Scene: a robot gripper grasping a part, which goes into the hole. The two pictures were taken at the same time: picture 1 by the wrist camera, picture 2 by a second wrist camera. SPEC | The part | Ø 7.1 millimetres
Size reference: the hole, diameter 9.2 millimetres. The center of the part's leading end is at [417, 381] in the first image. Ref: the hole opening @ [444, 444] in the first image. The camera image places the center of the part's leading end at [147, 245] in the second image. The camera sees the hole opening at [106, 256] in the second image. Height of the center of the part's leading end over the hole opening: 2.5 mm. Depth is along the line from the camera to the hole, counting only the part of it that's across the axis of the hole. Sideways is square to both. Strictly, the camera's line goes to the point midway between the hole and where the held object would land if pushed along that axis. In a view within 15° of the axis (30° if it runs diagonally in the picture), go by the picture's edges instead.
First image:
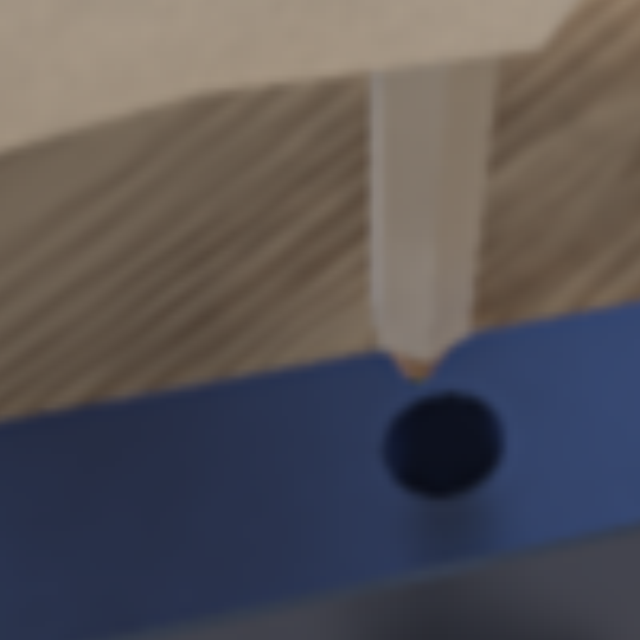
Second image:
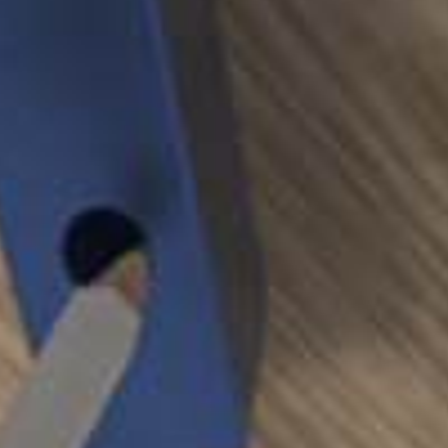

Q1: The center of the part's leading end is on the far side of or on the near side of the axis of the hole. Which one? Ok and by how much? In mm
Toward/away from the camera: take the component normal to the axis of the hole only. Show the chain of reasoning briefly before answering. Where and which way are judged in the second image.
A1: The second image: leading end at [147, 245], hole at [106, 256]
The first image: leading end at [417, 381], hole at [444, 444]
Let g be the gap along the axis, d the offset away from the second image's camera, and s the offset to the right in the second image
s ≈ 3.3 mm
In the second image it looks -2.6 mm out along the axis: 0.35 g + 0.94 d - 0.02 s = -2.6
In the first image it looks 5.4 mm out along the axis: 0.42 g - 0.5 d + 0.76 s = 5.4
Solving: g = 2.5 mm, d = -3.6 mm
So: 3.6 mm to the near side

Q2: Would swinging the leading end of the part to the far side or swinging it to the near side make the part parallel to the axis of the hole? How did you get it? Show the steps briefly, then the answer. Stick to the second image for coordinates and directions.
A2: If it were straight, the part would be seen about 20° from end-on
It's seen about 29° from end-on
Its back end leans 29 - 20 = 9° to the far side, so its leading end points to the near side
So: Far side

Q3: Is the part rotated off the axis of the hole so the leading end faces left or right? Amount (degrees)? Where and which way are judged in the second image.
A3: 6 deg right
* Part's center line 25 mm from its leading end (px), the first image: [422, 277]
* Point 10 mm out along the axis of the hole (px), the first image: [434, 390]
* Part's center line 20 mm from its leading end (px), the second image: [92, 343]
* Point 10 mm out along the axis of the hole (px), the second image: [94, 293]
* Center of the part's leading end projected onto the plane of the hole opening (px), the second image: [149, 236]
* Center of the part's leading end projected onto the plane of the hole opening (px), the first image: [419, 394]
